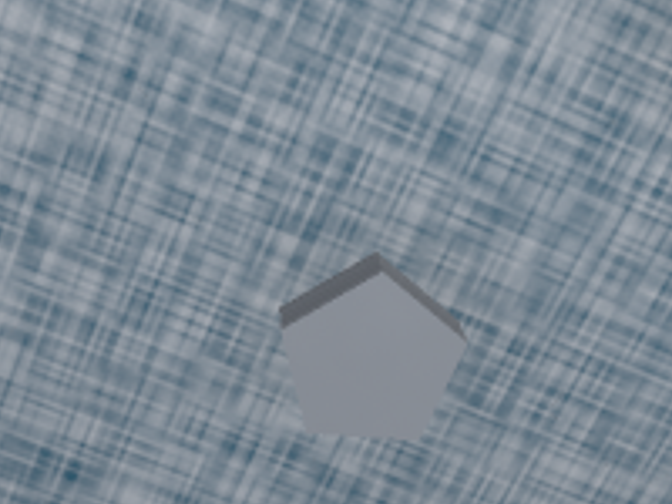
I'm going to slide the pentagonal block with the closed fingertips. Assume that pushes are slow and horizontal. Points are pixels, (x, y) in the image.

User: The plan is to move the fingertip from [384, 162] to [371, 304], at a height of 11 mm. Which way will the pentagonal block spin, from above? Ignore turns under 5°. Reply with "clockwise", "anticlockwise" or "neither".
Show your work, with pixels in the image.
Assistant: In the image, it goes mostly down.
The center of mass is at [368, 352].
The push's line passes through the center of mass.
Pushing down, through the center of mass, slides it with almost no turn.
Answer: neither
